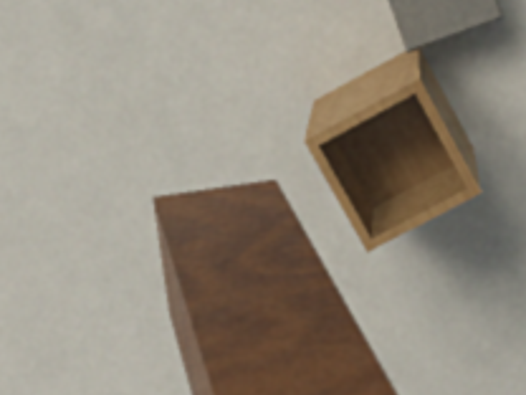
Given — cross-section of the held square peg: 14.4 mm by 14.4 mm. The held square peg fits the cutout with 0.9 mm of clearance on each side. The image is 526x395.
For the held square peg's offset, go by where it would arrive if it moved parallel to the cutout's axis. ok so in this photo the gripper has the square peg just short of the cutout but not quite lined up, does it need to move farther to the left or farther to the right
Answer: farther to the right
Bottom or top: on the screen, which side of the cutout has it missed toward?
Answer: top
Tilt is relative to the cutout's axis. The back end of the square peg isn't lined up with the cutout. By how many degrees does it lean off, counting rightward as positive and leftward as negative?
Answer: +12°
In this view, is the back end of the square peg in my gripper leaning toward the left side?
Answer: No
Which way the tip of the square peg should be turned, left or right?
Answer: It should be turned to the right.
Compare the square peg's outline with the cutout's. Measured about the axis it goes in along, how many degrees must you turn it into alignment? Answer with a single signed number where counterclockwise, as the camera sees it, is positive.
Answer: +23 degrees
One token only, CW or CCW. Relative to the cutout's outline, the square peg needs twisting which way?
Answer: CCW
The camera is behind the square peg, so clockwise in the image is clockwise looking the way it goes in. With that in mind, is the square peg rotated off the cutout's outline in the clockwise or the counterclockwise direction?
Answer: It's rotated off in the clockwise direction.
